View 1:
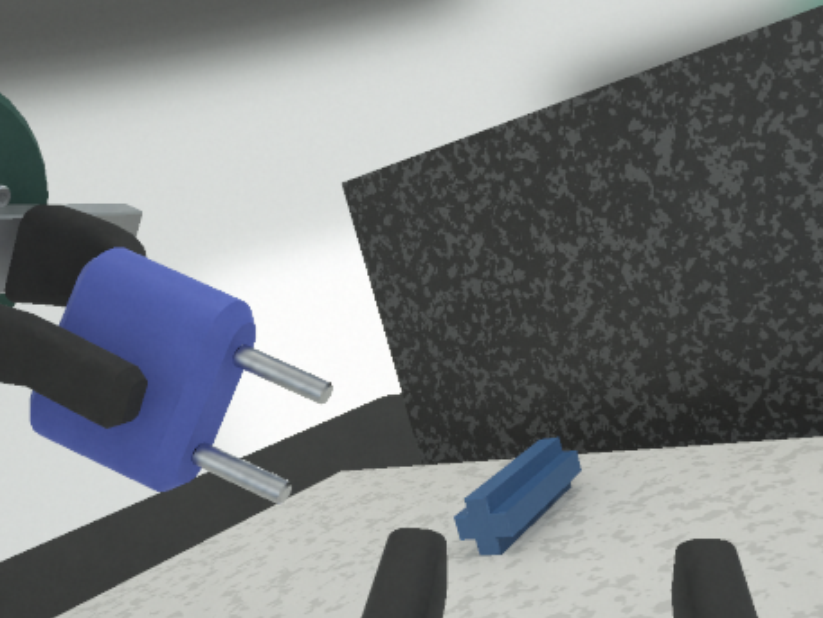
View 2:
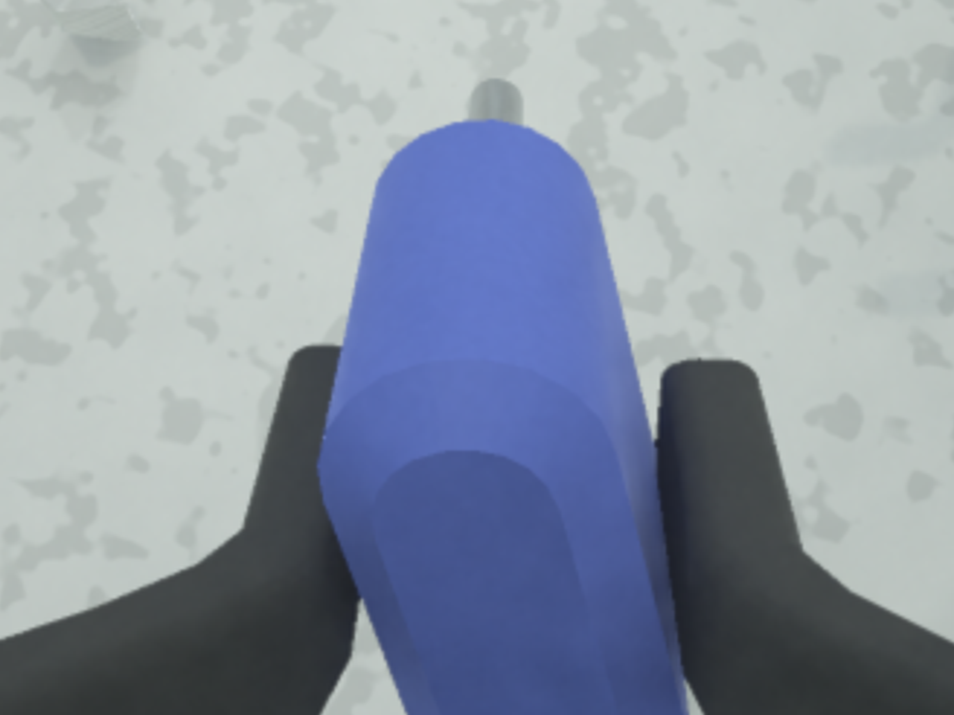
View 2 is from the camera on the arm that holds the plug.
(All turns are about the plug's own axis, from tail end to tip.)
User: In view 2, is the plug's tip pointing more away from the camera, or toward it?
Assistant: Away
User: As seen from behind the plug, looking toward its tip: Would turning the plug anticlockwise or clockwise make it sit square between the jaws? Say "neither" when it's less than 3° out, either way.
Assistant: Clockwise
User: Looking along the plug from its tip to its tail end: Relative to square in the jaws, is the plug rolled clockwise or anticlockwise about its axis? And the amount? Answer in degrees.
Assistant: Clockwise, 14.7°
